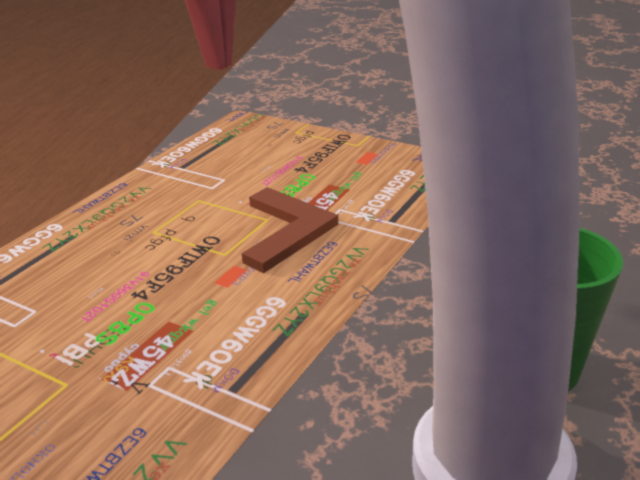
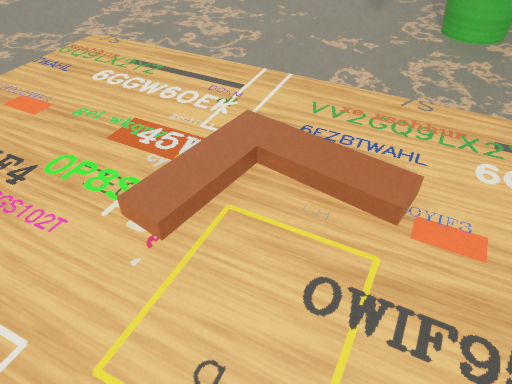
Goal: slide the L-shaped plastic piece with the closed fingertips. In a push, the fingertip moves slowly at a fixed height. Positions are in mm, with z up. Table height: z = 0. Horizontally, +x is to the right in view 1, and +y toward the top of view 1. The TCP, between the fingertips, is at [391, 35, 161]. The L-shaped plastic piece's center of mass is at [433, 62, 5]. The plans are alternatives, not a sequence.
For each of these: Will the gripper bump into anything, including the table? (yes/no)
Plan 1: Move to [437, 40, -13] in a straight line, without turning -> yes
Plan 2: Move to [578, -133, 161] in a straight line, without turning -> no
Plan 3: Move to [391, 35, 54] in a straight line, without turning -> no
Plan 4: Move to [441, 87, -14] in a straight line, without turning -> yes
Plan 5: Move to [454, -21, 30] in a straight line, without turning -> no
